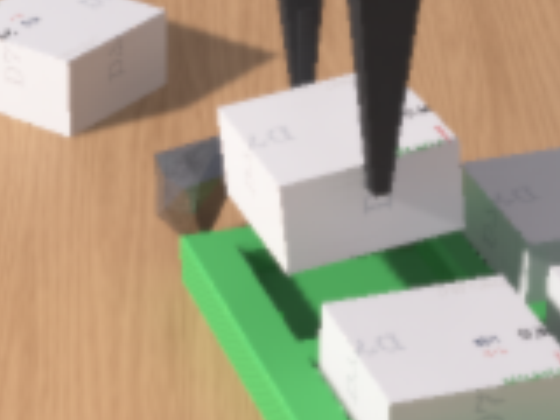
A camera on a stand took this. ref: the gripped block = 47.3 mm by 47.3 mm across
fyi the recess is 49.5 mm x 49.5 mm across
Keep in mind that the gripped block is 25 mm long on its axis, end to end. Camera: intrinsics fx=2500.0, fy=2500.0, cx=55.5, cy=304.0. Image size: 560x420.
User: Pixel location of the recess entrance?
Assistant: [360, 275]
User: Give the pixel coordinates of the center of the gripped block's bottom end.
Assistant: [343, 210]
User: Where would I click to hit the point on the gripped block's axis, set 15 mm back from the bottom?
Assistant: [338, 159]
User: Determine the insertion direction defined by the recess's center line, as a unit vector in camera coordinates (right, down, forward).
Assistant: [0.04, 0.86, 0.51]
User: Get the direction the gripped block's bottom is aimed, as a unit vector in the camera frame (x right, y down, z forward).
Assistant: [0.14, 0.85, 0.52]
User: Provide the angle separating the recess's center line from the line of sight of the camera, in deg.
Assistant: 60.1
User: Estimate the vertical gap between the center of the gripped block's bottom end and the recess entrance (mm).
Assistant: 21
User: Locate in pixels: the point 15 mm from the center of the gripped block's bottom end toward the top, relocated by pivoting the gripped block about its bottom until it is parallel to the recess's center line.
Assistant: [344, 158]
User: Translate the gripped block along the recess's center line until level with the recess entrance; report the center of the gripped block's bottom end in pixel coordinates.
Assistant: [341, 279]
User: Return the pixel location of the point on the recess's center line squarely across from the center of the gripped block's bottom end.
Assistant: [362, 206]
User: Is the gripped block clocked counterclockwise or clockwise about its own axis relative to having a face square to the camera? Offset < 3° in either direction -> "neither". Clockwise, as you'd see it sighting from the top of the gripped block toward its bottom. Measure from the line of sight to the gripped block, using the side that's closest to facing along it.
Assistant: Counterclockwise
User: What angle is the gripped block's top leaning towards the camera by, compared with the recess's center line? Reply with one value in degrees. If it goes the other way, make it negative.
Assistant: 1.5
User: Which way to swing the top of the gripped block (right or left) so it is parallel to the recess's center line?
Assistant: Right
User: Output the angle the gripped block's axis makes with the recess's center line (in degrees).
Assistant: 6.0
